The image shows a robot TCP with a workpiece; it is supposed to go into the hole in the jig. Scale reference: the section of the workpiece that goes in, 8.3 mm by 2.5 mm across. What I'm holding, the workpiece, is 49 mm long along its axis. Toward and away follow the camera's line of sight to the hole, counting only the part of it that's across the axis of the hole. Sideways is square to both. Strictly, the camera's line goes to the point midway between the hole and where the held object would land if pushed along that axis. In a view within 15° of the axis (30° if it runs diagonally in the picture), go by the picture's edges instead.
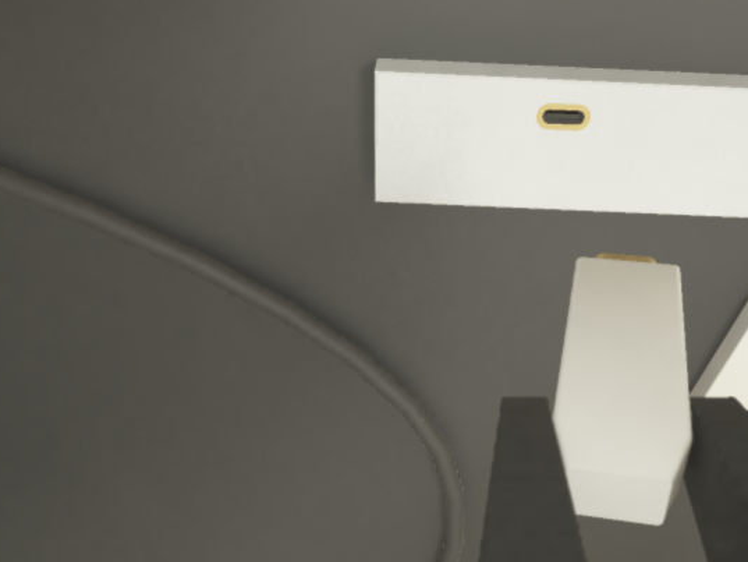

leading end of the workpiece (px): (625, 262)
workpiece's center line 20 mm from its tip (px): (621, 336)
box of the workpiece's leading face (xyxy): [594, 252, 655, 272]
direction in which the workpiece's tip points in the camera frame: [0.21, -0.61, 0.76]
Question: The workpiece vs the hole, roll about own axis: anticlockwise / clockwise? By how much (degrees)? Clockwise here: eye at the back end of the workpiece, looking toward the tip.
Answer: 3 degrees anticlockwise
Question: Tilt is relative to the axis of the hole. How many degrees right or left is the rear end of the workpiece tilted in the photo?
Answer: 10° left.
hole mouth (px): (563, 117)
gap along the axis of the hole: 0.0661 m
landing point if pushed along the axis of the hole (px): (565, 114)
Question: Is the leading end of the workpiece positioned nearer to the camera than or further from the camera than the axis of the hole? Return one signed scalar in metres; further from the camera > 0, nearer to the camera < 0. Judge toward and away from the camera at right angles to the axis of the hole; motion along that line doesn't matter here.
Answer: -0.0004
